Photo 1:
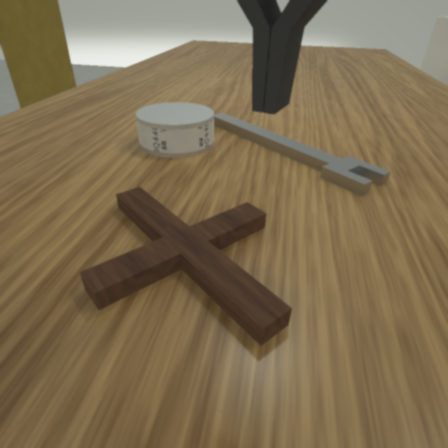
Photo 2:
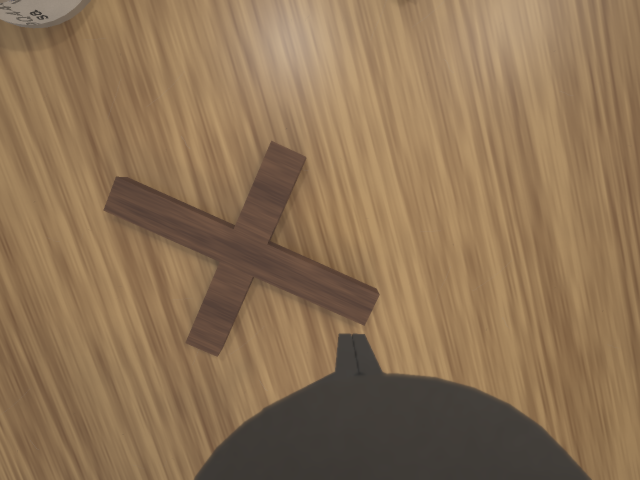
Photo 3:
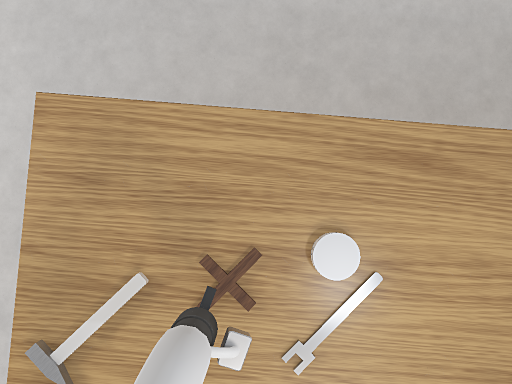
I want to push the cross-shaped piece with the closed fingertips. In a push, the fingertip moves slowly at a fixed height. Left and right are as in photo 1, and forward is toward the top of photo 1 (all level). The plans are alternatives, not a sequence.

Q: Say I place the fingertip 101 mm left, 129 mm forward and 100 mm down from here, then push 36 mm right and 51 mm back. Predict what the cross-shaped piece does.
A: It slides along with almost no turn.

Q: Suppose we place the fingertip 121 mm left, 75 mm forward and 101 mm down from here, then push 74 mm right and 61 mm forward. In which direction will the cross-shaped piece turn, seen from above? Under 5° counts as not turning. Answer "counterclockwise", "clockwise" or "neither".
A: clockwise

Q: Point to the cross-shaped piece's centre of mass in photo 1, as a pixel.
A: [185, 246]
